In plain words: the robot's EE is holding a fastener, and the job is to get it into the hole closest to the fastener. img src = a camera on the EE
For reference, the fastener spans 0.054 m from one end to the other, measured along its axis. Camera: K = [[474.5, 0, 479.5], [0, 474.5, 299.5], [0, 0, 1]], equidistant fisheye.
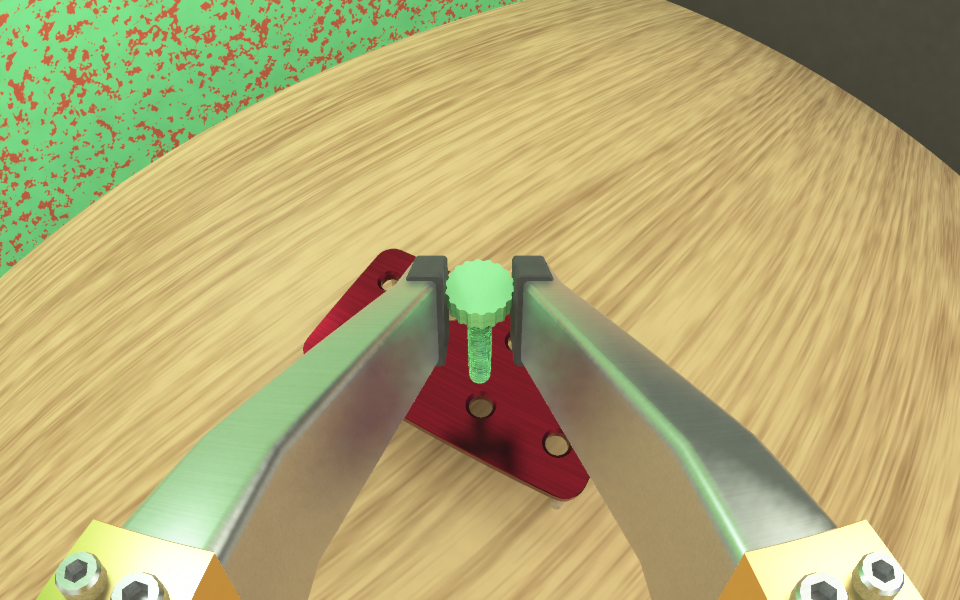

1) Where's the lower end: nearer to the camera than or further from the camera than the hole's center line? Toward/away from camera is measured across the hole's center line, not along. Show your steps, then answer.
Lower end at (479, 374), hole at (480, 405)
Gap along the axis ≈ 18.9 mm
Pushed straight in, it lands at (479, 395)
Its miss has a component of 9.7 px further from the camera
Scale that way ≈ 2.27 px/mm
Offset = 9.7 / 2.27 = 4.3 mm
Answer: Further
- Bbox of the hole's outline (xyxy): [469, 394, 492, 415]
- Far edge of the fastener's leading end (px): (479, 365)
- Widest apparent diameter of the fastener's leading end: 21 px
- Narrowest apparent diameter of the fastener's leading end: 18 px
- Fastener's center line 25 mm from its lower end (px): (479, 340)
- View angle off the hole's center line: 23°
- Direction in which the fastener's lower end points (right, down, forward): [0.00, 0.58, 0.81]
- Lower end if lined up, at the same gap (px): (481, 385)
